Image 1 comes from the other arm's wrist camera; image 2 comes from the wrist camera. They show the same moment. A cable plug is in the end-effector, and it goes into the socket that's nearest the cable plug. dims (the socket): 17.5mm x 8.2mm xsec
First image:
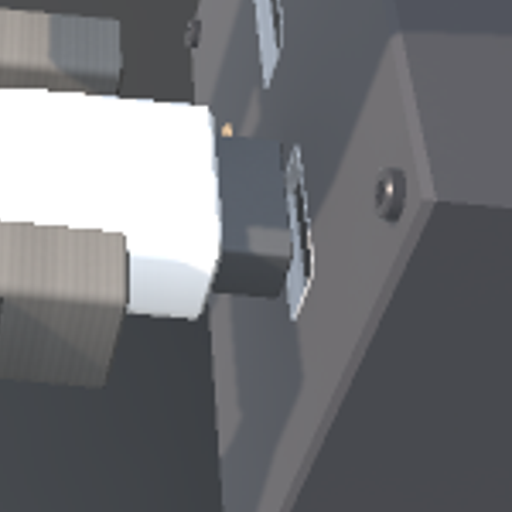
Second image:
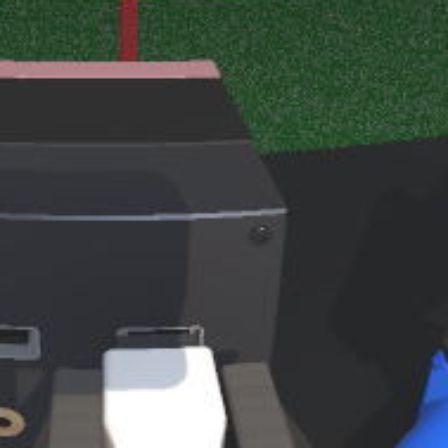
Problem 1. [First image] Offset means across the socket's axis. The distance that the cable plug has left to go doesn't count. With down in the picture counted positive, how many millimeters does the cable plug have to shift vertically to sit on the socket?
1 mm
